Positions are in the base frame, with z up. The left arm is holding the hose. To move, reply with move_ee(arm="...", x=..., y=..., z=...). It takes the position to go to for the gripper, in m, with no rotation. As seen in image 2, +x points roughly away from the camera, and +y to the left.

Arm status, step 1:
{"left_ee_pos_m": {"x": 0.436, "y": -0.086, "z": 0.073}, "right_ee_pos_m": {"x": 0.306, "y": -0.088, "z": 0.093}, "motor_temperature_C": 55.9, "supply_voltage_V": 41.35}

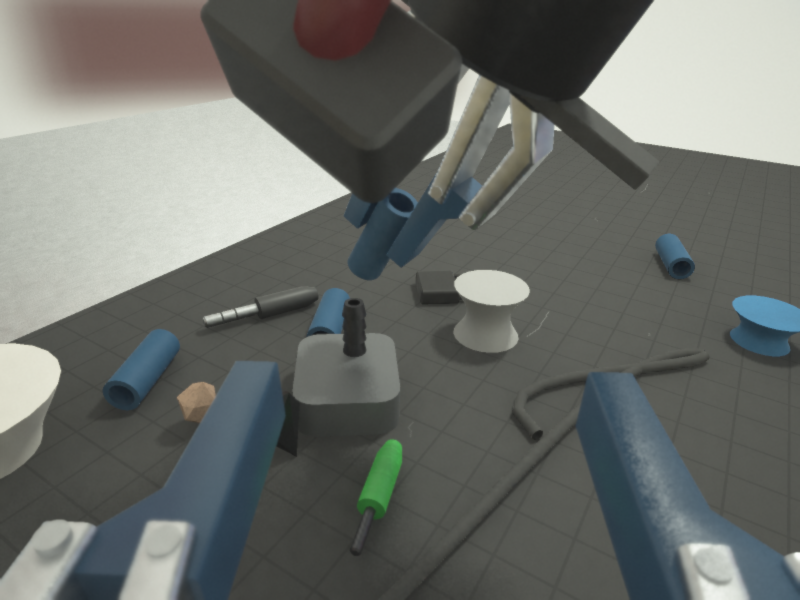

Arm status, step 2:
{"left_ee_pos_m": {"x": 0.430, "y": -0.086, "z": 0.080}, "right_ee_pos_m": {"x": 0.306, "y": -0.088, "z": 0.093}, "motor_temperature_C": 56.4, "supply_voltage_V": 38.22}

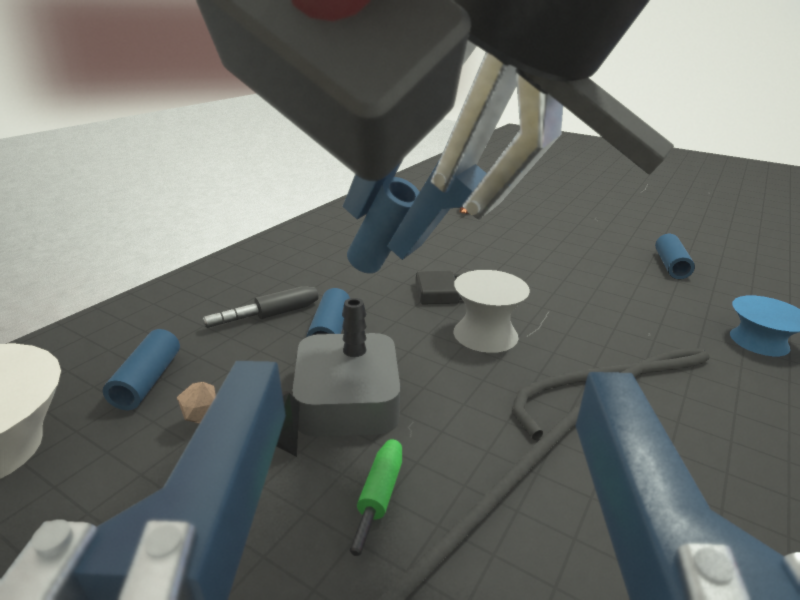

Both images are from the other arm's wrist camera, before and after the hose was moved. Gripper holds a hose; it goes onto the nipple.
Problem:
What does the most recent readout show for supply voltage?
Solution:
38.22 V
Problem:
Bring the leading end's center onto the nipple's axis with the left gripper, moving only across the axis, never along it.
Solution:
move_ee(arm="left", x=0.422, y=-0.081, z=0.080)
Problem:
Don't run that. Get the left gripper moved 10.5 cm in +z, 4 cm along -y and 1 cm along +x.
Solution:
move_ee(arm="left", x=0.440, y=-0.126, z=0.185)
